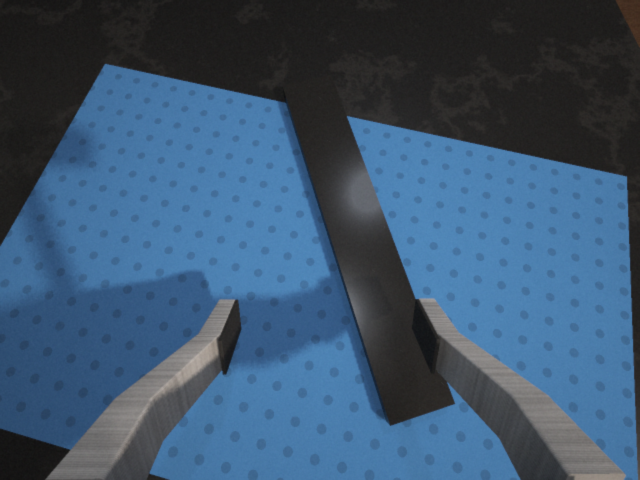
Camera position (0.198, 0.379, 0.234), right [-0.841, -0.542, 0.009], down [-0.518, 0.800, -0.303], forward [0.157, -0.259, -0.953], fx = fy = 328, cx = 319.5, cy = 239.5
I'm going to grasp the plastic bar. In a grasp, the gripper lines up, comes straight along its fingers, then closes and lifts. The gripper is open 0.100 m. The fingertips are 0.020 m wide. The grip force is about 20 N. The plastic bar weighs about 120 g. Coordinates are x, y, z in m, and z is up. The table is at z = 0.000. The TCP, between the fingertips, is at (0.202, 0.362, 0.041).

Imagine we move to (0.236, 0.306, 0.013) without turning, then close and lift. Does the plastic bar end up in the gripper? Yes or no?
Yes

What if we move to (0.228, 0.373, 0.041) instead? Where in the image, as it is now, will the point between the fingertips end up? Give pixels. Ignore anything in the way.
(280, 305)

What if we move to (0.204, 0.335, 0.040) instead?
(348, 273)

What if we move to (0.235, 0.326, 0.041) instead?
(313, 234)

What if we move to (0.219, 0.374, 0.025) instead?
(293, 317)

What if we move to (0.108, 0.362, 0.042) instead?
(477, 412)
